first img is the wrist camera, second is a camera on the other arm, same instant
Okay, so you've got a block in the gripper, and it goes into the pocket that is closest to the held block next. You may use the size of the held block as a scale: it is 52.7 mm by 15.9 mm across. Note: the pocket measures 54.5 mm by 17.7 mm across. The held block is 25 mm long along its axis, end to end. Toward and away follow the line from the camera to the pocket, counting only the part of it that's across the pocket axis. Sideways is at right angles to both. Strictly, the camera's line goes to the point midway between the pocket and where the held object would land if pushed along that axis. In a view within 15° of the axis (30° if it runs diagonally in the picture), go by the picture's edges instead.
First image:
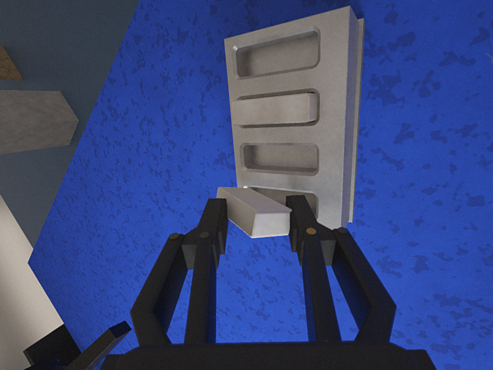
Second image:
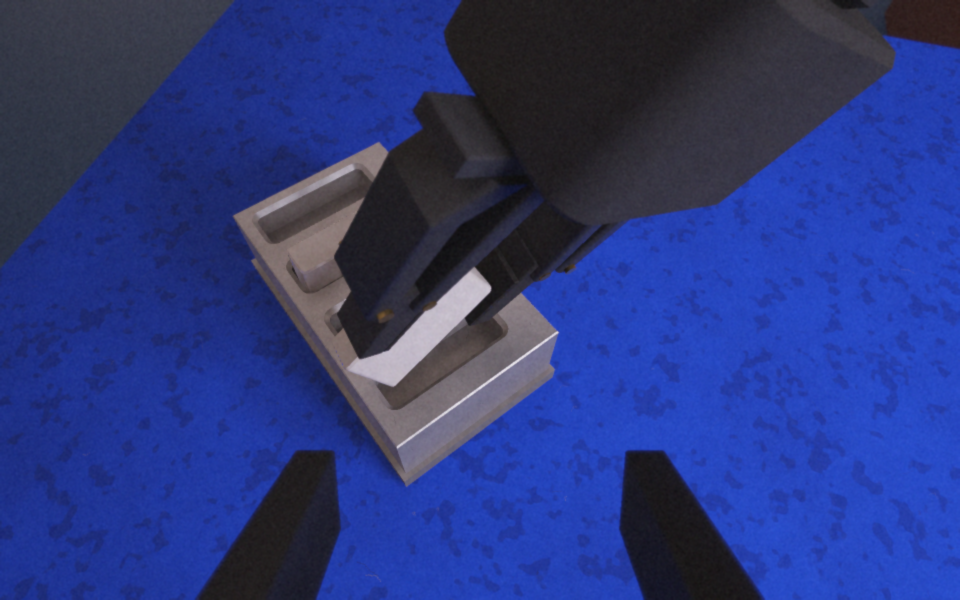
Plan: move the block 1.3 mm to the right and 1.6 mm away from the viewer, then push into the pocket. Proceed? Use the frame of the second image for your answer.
No. That move goes the wrong way. Tilt the block's tail end 33° to the right and 2° away from the viewer, pivoting on its leading end. Twist it 5° anticlockwise, as seen from its tail end. Move the block 1.3 mm to the right and 1.6 mm toward the viewer. Then guide it straight in.
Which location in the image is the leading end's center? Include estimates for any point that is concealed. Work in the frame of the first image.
x=266, y=208
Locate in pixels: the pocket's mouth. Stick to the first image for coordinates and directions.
x=277, y=202
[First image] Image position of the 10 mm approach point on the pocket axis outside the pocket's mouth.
x=272, y=207
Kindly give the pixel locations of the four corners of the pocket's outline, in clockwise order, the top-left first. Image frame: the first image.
x=244, y=187, x=315, y=194, x=315, y=219, x=246, y=208
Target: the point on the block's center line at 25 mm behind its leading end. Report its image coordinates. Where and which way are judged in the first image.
x=232, y=209
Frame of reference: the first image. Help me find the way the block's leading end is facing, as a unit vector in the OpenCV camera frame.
[0.86, 0.04, 0.51]
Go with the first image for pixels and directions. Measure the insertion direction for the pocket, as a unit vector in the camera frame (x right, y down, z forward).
[0.51, -0.29, 0.81]
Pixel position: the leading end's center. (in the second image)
x=432, y=326
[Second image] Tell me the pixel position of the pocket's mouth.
x=438, y=351
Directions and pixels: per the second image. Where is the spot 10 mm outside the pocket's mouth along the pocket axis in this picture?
x=437, y=339
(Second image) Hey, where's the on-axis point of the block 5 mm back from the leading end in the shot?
x=424, y=321
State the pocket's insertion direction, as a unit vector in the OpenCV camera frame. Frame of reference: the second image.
[-0.02, 0.51, 0.86]
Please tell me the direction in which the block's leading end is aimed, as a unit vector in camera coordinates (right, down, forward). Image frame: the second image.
[0.52, 0.35, 0.78]
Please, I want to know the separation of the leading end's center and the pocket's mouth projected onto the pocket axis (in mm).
18.3 mm
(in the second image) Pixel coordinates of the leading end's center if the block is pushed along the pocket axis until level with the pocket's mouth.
x=435, y=348
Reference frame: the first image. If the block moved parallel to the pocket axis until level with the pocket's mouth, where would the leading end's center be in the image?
x=277, y=199
